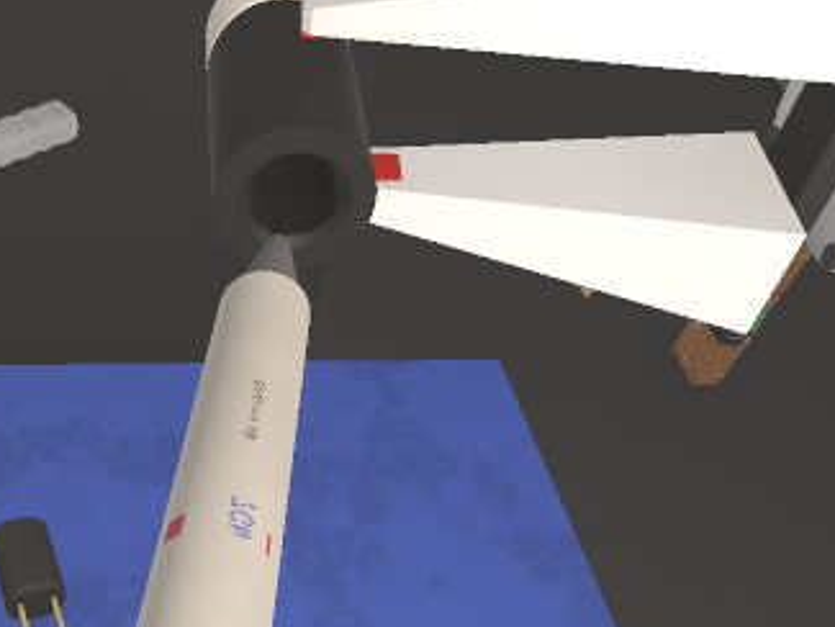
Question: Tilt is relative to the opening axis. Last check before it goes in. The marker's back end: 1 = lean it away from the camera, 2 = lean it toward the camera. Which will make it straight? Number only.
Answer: 1
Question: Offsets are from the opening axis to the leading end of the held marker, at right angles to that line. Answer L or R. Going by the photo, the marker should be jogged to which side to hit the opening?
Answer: R
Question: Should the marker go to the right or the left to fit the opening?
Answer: It should go to the right.
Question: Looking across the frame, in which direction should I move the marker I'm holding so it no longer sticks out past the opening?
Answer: To the right.
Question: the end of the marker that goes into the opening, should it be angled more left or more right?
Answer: left
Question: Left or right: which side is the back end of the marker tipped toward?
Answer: Left
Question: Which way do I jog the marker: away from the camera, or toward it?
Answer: toward
